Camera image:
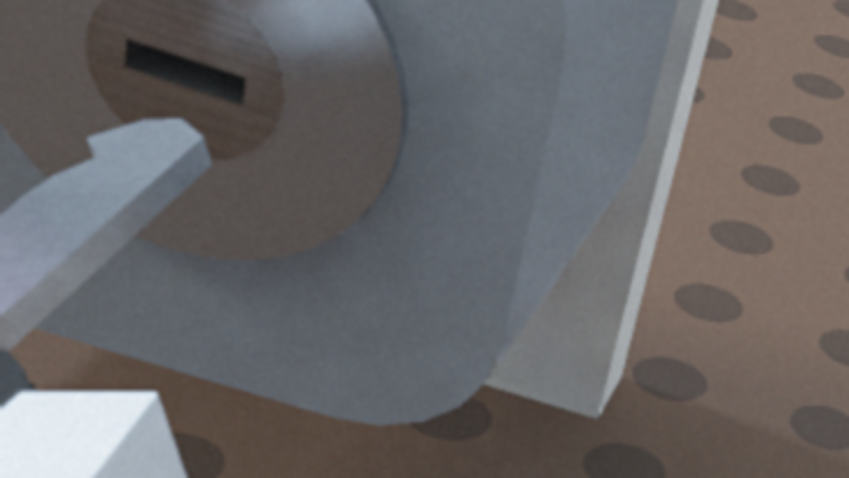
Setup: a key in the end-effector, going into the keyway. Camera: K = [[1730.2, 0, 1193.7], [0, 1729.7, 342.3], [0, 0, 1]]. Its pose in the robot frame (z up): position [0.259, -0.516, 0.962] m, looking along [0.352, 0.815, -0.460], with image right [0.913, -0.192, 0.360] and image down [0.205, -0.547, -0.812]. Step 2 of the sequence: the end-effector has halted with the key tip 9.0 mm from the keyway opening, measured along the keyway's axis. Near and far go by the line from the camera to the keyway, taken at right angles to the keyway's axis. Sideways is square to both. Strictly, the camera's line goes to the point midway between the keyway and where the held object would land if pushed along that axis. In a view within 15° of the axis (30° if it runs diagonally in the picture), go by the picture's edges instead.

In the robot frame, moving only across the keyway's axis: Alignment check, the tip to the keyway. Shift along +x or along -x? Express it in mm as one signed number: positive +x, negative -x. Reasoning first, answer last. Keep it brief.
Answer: Move toward the bottom of the picture ≈ -2.6 mm, along [0.79, -0.16, -0.60]
Move to the far side ≈ 1.9 mm, along [-0.58, 0.12, -0.80]
x: -2.6 × 0.79 + 1.9 × -0.58 = -3.2 mm
Final answer: -3.2
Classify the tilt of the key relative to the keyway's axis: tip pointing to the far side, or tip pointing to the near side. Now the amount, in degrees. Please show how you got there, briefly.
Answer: Tip at (168, 133)
10 mm back along its center line: (93, 196)
If it were straight, that would be at (88, 192)
The difference has a component of 0.0 px to the far side
At about 12.85 px/mm, that's 0.0 / 12.85 = 0.0 mm
Its tail end leans asin(0.0 / 10) = 0° that way
Final answer: 0°
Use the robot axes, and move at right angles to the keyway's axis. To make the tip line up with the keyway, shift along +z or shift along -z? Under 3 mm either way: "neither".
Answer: neither
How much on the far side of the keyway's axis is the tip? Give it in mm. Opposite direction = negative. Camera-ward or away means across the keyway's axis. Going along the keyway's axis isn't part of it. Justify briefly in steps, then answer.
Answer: Tip at (168, 133), keyway at (185, 72)
Gap along the axis ≈ 9.0 mm
Pushed straight in, it lands at (230, 86)
Its miss has a component of 22.3 px to the near side
Scale that way ≈ 11.57 px/mm
Offset = 22.3 / 11.57 = 1.9 mm
Final answer: -1.9
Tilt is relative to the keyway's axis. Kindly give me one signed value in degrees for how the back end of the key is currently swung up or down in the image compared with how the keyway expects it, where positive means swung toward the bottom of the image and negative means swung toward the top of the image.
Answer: +2°
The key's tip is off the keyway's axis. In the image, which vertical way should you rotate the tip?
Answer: Down
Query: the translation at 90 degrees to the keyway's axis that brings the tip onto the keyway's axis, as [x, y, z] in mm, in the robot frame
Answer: [-3.1, 0.7, 0.0]
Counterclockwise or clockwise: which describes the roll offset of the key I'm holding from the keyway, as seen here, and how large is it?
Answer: Counterclockwise, 21°.
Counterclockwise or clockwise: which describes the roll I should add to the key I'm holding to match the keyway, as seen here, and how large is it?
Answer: Clockwise, 21°.
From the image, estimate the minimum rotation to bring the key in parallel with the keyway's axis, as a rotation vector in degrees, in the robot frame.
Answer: [-1, 0, -2]
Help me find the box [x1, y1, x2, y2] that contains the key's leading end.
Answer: [145, 119, 190, 146]
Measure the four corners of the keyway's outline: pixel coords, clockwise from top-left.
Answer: (126, 37), (247, 77), (243, 105), (124, 66)
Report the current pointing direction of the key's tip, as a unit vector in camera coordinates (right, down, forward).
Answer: [-0.02, -0.52, 0.86]
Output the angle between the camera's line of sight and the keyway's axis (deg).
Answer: 36
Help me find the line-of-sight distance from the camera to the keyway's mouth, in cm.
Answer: 15.0 cm
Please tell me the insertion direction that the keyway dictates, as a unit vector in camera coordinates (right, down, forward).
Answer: [0.00, -0.49, 0.87]
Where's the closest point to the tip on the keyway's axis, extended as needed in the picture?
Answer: (120, 117)
